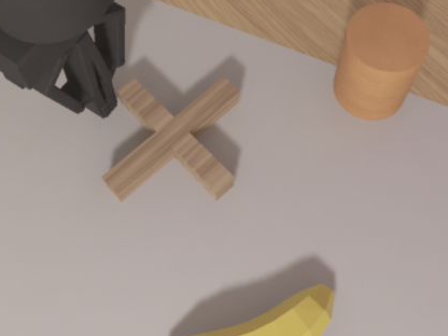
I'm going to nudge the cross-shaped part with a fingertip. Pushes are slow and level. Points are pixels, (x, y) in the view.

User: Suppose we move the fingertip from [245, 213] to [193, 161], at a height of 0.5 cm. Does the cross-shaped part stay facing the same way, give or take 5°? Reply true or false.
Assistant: true
